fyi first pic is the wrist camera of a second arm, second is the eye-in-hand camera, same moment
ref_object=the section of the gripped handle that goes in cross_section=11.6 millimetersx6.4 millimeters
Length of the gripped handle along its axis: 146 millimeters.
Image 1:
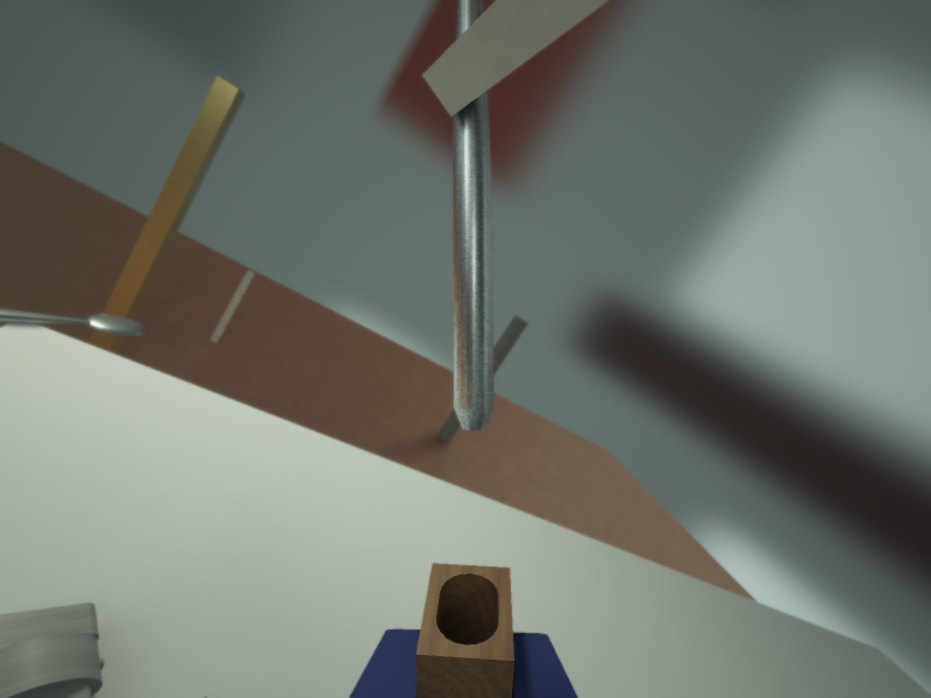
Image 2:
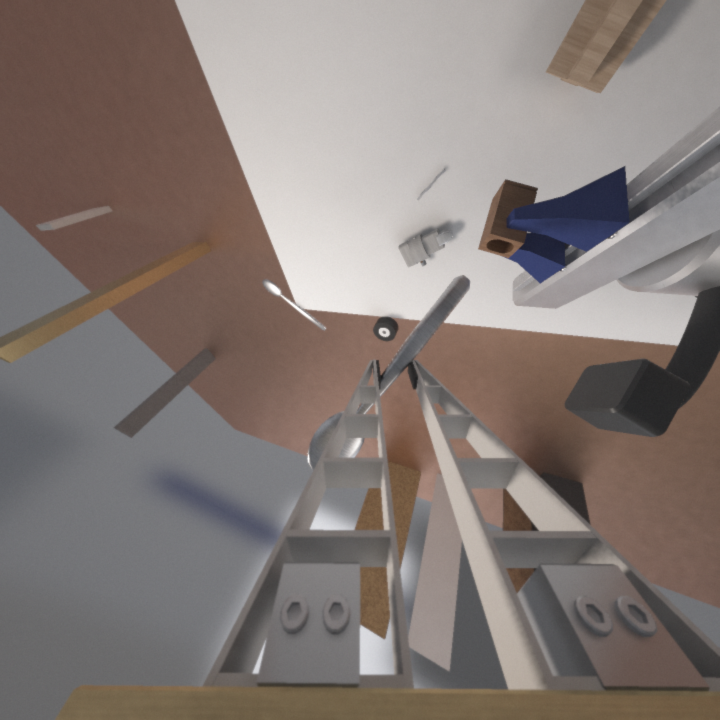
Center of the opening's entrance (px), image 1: (468,606)
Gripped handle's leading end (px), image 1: (474,428)
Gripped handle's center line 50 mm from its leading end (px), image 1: (472,173)
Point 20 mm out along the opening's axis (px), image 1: (471,507)
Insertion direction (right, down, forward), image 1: [-0.03, 0.96, 0.27]
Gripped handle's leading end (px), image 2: (465,278)
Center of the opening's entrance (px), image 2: (499,246)
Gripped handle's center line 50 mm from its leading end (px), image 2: (416,342)
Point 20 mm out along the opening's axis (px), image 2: (492,274)
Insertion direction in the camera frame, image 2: [0.32, -0.94, 0.14]
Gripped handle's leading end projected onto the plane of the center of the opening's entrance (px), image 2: (476,240)
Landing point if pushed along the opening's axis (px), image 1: (470,550)

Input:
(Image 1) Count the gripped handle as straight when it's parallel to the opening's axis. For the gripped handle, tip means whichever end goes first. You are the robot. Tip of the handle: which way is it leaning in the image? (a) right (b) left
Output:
a

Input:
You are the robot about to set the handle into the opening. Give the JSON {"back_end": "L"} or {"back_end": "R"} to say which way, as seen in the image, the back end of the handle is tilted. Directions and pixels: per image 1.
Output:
{"back_end": "L"}

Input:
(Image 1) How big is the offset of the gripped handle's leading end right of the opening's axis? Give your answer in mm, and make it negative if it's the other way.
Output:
0.1

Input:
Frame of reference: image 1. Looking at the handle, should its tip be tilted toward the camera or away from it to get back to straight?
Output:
away

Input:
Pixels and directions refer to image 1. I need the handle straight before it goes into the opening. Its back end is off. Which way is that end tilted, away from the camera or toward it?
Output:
Away from the camera.

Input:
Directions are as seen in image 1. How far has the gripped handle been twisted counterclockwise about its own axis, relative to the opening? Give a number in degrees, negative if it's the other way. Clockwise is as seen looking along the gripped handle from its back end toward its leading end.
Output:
-12

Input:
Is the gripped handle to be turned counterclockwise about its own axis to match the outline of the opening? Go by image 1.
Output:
Yes

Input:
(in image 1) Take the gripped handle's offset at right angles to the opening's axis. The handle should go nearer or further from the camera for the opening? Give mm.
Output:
Nearer, 14.5 mm.

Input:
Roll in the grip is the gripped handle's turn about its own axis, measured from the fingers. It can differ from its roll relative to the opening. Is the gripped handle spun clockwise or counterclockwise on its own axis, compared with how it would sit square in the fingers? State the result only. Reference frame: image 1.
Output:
Clockwise

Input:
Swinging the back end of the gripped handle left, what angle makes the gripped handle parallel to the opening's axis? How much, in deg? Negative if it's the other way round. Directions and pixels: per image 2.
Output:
-20

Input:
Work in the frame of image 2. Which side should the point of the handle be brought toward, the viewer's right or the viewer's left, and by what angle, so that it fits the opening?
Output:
The viewer's left, 20°
